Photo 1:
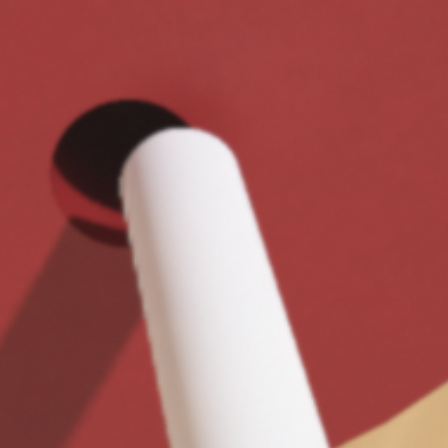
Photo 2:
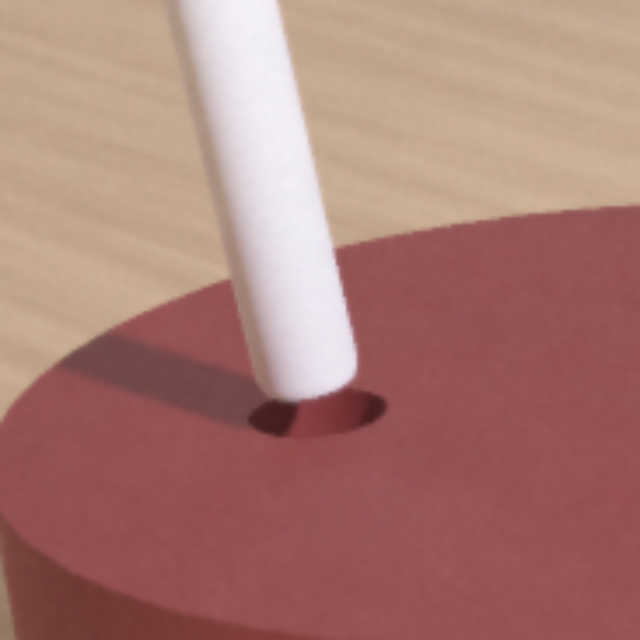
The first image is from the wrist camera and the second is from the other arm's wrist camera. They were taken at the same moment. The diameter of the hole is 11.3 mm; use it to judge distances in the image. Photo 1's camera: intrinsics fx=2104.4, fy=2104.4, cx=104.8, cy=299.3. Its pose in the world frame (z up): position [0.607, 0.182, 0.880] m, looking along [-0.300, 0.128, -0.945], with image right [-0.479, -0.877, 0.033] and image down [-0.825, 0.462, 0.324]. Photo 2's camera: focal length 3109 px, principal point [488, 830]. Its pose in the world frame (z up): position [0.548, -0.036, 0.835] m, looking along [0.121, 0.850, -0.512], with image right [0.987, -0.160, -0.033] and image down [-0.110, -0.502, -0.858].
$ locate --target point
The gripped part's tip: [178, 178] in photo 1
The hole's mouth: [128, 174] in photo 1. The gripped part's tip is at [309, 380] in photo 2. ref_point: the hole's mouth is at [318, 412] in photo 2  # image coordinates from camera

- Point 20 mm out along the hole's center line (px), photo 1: [132, 281]
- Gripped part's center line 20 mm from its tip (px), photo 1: [213, 313]
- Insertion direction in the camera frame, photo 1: [0.00, -0.39, 0.92]
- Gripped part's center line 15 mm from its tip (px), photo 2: [266, 200]
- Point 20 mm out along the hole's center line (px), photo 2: [289, 169]
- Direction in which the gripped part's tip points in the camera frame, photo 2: [0.19, 0.85, 0.50]
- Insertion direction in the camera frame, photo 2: [0.08, 0.88, 0.46]
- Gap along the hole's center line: 4.0 mm
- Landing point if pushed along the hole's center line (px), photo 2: [314, 428]
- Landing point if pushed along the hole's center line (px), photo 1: [176, 159]

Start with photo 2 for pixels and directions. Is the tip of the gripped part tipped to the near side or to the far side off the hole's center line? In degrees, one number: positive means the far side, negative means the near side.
2

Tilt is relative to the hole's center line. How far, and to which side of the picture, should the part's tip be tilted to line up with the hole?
6° to the left

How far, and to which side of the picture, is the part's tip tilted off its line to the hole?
6° to the right

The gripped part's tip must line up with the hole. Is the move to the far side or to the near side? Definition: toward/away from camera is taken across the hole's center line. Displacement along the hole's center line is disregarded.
Far side

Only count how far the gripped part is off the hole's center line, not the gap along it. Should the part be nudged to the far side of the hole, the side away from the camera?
Yes
